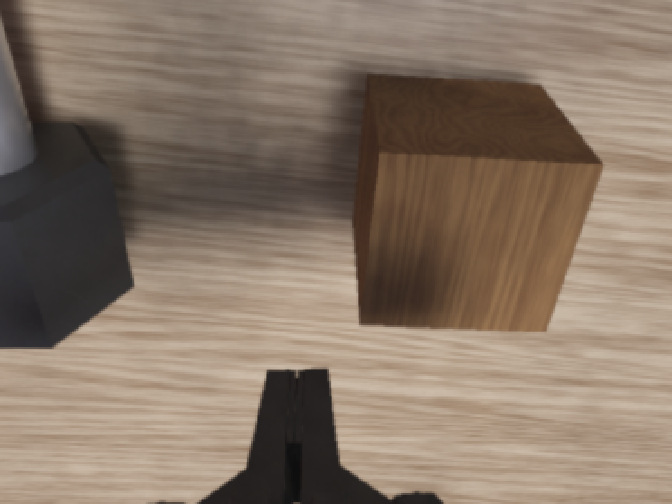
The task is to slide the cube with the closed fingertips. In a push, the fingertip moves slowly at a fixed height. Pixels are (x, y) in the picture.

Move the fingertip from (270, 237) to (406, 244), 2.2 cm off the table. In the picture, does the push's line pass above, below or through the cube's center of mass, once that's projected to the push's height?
Below it

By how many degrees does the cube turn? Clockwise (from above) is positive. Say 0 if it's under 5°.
-32
